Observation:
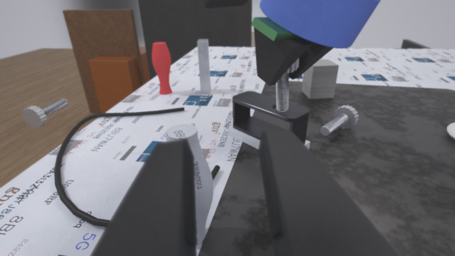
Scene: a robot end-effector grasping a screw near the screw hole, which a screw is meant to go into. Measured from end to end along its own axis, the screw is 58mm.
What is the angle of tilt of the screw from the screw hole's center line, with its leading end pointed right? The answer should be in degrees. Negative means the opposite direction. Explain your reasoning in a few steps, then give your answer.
Leading end at (282, 108)
30 mm back along its center line: (282, 83)
If it were straight, that would be at (284, 79)
The difference has a component of 1.8 px left
At about 1.08 px/mm, that's 1.8 / 1.08 = 1.7 mm
Its tail end leans asin(1.7 / 30) = 3° that way, so its leading end points right
Answer: 3

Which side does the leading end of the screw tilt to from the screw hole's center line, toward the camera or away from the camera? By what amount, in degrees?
Away, 16°

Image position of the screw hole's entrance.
(278, 106)

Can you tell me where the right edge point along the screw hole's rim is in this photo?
(284, 107)

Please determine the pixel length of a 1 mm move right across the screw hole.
1.0

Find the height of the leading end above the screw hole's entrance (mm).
3.9 mm

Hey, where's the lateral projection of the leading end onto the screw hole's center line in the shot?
(278, 103)

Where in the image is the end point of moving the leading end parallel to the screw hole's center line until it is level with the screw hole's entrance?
(281, 112)
